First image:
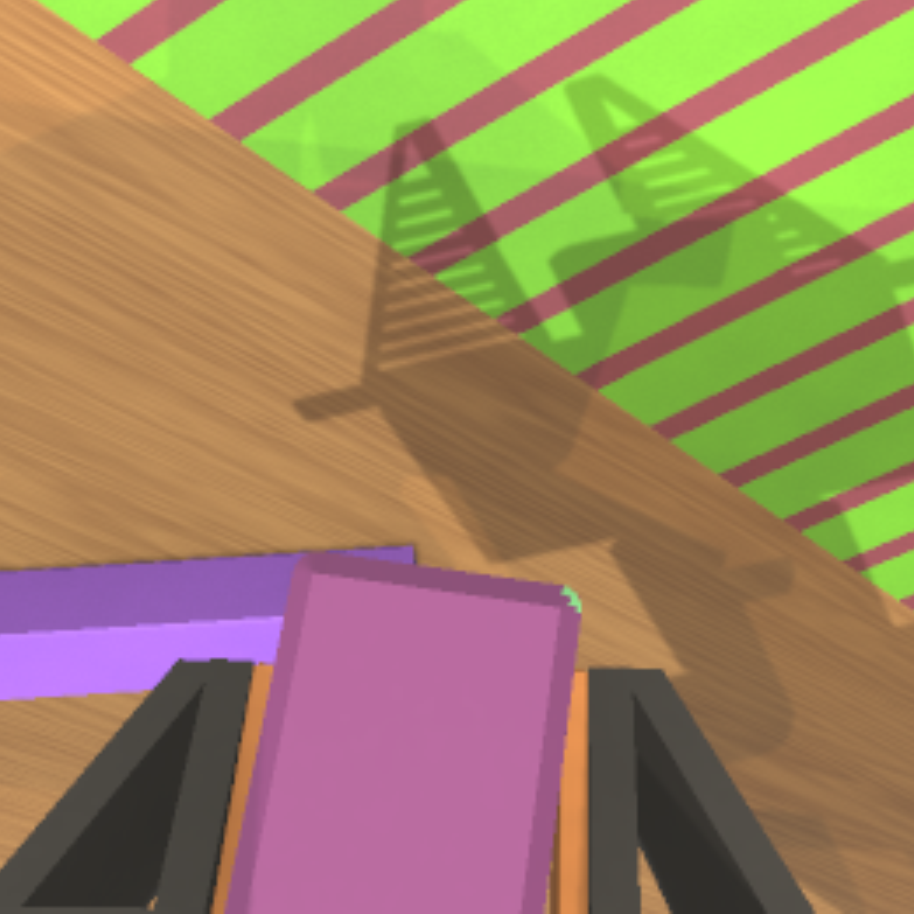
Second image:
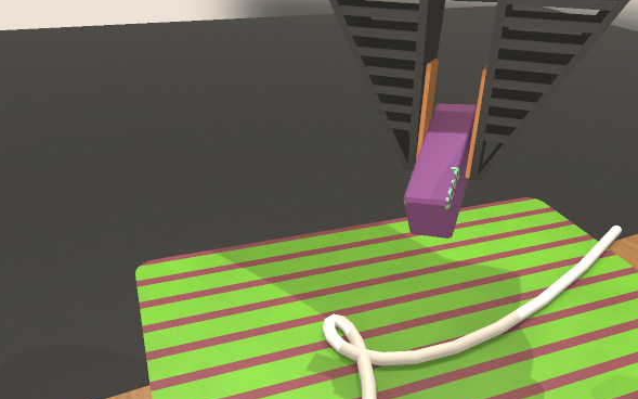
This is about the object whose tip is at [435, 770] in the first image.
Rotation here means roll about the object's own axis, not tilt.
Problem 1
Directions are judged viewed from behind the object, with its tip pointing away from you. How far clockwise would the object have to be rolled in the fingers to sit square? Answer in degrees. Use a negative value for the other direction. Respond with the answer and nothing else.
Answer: -6
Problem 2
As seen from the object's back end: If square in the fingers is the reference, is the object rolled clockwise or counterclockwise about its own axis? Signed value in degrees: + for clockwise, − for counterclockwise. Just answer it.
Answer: 6
